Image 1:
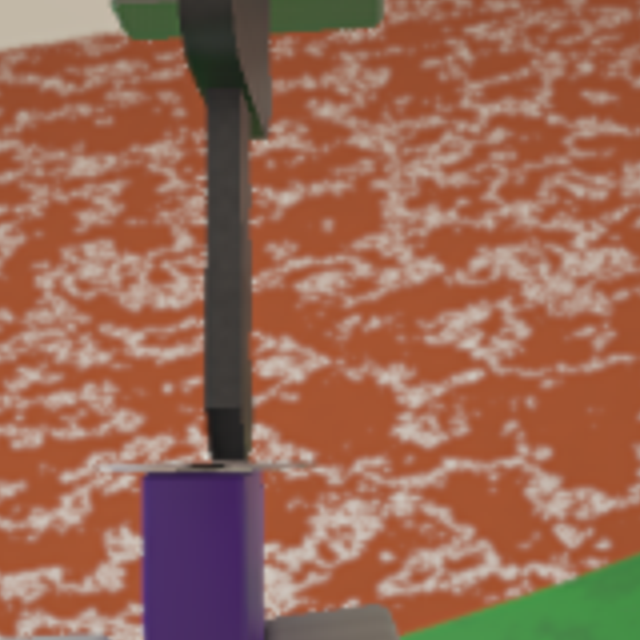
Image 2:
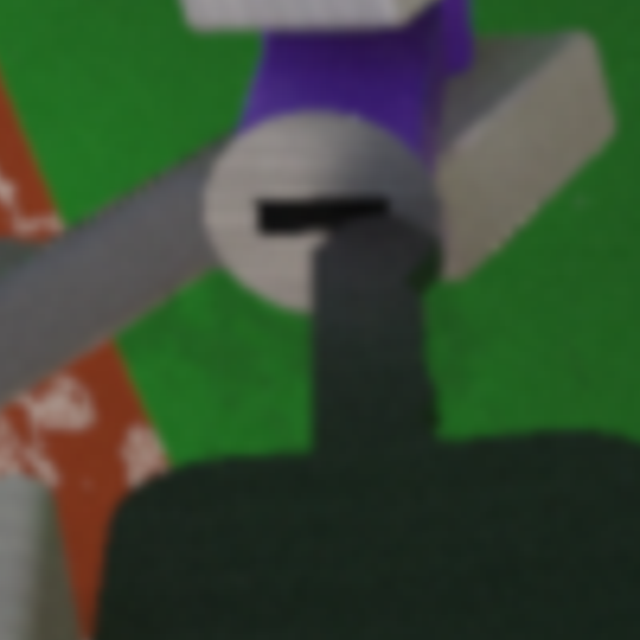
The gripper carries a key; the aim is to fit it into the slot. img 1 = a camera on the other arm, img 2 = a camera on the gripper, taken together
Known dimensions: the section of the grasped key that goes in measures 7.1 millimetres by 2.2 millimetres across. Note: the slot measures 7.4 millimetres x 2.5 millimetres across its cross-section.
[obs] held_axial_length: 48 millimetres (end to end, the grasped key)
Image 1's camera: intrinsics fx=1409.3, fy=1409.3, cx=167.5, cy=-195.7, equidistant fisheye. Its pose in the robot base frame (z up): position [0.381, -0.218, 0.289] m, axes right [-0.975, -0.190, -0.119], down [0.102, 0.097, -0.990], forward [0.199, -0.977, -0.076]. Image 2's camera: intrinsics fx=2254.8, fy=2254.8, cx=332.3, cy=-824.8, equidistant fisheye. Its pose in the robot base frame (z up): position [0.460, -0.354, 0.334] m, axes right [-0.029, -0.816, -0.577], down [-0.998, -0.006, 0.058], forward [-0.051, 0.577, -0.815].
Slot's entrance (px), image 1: (205, 467)
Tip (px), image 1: (230, 461)
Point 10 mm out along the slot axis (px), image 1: (202, 301)
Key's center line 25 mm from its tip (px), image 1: (229, 77)
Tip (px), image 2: (378, 232)
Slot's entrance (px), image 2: (322, 215)
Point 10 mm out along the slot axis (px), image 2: (301, 308)
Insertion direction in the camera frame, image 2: [0.10, -0.05, 0.99]
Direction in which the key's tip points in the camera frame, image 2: [-0.01, -0.05, 1.00]
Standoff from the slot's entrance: 0.2 mm
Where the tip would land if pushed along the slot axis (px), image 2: (378, 230)
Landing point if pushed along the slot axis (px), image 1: (230, 464)
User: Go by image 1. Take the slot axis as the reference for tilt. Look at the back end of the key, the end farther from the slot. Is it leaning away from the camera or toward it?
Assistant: Away
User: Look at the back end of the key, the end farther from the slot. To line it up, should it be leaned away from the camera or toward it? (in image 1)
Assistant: Toward it
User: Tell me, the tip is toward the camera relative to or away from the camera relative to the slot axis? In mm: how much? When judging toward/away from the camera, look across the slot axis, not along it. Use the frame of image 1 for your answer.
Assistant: Away, 2.8 mm
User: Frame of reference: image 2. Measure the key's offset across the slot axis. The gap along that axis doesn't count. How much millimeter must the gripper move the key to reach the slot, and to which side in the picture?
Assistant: 3.1 mm to the left
